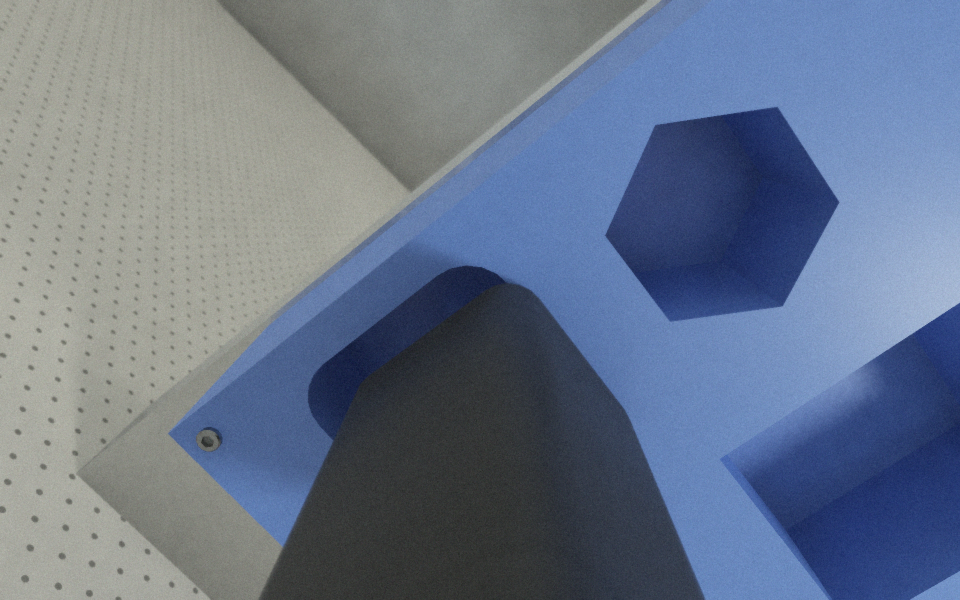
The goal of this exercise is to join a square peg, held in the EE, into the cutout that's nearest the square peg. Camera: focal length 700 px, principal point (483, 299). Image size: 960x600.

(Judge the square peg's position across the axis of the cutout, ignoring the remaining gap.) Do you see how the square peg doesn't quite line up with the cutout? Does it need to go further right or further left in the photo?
It needs to go further left.

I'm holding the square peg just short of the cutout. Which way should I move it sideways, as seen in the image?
Left.
